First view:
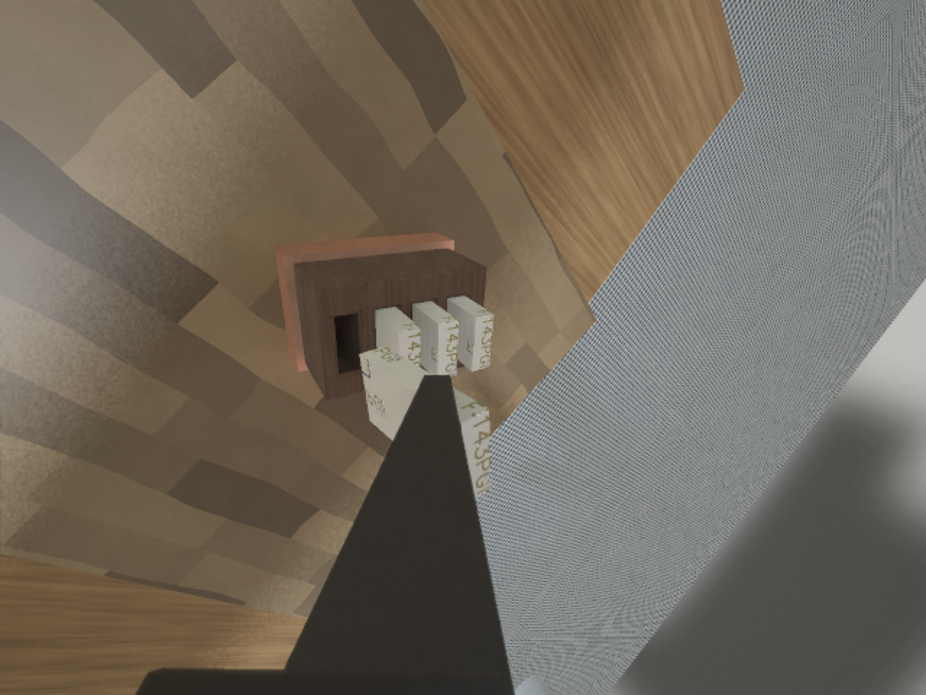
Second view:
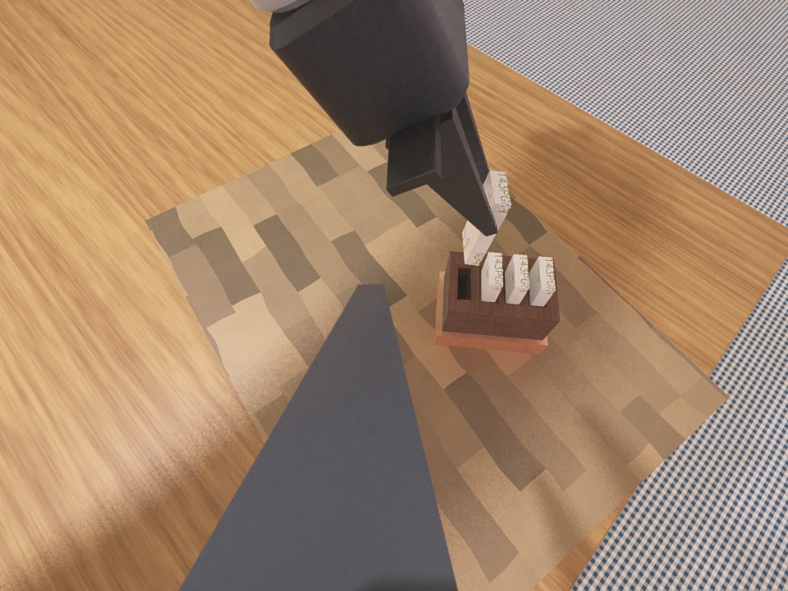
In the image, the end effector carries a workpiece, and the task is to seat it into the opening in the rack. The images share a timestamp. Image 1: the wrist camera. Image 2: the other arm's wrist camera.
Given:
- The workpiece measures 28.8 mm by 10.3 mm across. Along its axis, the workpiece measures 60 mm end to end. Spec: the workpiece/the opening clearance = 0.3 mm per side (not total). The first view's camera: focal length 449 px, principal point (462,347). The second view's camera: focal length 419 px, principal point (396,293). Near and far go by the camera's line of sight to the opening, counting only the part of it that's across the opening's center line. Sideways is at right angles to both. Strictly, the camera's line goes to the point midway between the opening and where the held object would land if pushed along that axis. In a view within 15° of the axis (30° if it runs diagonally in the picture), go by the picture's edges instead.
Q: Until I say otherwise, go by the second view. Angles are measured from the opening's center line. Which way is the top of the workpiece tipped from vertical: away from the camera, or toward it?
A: away
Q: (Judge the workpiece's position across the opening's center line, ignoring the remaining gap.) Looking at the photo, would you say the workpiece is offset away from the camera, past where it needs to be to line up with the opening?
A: Yes
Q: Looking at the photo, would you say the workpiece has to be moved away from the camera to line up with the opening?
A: No
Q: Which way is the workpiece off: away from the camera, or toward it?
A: away
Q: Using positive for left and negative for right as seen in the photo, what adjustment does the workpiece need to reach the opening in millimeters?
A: -3.8 mm
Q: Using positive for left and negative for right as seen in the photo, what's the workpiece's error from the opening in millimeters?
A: +3.8 mm
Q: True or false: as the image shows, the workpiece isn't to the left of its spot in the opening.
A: False
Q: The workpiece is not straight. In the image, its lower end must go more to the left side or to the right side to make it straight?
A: right
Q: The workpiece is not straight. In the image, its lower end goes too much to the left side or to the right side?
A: left
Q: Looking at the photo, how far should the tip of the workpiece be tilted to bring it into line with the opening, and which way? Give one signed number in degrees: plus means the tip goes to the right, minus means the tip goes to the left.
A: 5.8°
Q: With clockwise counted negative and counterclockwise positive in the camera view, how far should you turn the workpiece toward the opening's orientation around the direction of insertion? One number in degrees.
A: -3.2°
